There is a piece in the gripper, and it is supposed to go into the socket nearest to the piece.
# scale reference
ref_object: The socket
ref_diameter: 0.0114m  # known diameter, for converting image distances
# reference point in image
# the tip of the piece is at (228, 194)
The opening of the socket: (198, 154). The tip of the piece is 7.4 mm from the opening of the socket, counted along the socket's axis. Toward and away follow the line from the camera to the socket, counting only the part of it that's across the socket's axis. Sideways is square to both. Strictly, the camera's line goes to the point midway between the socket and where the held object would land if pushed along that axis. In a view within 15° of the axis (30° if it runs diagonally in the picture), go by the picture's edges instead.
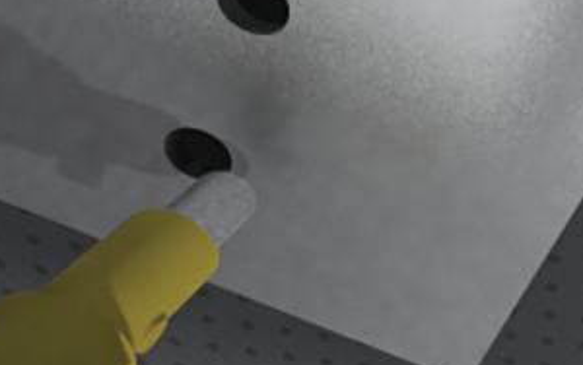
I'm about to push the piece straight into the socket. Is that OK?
Not yet. Tilt the piece's back end 2° toward the bottom of the picture, pivoting on its tip. Move the piece 8 mm toward the top of the picture and 4 mm to the far side. Then push it straight in.
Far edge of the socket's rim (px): (180, 171)
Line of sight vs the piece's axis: 48°
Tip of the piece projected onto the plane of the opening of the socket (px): (252, 170)
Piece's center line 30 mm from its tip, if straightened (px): (106, 316)
